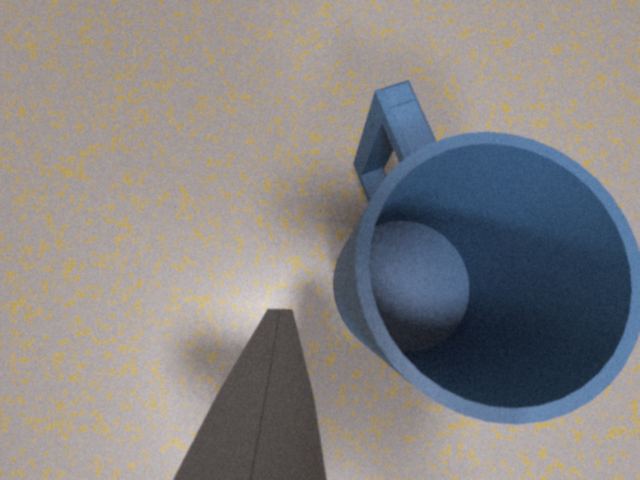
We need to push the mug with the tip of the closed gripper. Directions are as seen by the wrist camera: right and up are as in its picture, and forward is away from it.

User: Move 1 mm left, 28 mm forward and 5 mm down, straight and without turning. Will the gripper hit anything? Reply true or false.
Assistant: false

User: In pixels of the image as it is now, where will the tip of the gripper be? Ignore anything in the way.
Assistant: (287, 321)

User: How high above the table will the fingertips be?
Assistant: 35 mm
